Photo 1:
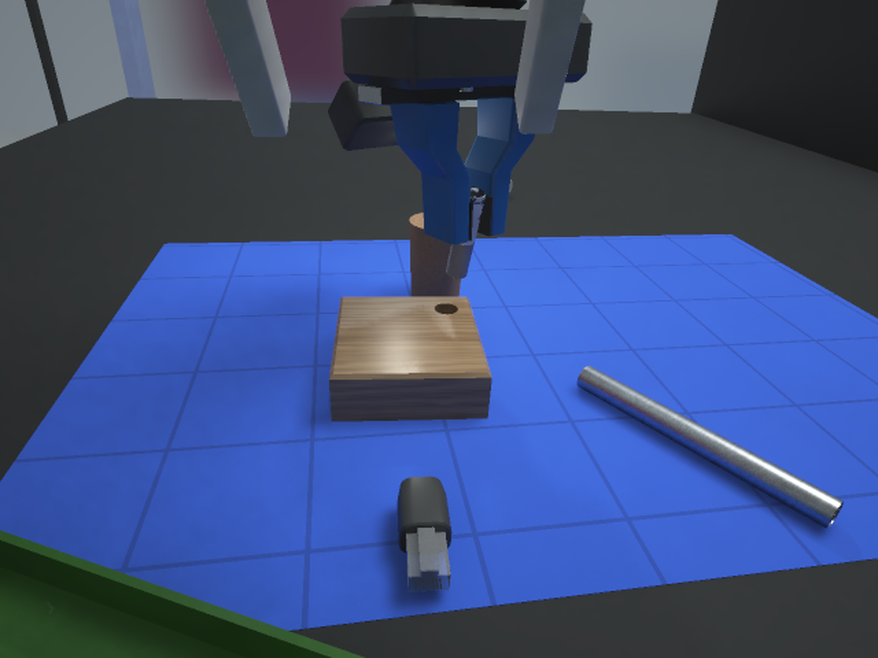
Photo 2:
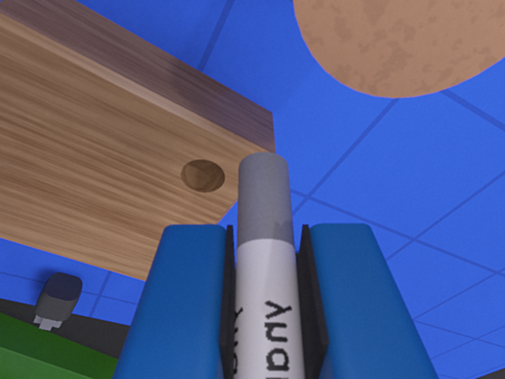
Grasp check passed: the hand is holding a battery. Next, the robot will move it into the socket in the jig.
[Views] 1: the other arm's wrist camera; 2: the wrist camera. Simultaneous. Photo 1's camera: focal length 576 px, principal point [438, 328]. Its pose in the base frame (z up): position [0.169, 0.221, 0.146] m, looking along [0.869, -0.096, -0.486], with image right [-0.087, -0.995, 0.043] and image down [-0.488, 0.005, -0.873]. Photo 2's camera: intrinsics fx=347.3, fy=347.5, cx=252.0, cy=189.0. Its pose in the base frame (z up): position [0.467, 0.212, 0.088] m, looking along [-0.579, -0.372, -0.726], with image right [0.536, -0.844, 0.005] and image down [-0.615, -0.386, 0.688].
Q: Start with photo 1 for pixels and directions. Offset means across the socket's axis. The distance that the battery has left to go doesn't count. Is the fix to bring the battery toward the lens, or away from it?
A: Toward the lens, 18.6 mm.
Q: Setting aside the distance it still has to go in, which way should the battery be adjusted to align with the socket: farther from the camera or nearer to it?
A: Nearer
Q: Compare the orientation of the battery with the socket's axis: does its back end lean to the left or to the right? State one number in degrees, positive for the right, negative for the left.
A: 8
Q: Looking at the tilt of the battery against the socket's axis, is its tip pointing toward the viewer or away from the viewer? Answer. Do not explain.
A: Away
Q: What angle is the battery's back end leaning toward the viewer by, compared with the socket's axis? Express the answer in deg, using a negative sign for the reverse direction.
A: 9
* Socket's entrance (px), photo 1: [446, 308]
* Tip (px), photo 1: [456, 273]
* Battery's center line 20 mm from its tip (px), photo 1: [464, 238]
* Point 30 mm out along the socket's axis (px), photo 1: [449, 249]
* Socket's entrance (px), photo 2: [203, 176]
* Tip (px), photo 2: [263, 166]
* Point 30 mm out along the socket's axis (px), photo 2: [187, 279]
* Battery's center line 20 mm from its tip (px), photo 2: [265, 255]
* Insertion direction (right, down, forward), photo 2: [-0.01, -0.69, 0.73]
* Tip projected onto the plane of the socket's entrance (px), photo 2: [262, 138]
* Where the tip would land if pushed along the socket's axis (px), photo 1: [455, 292]
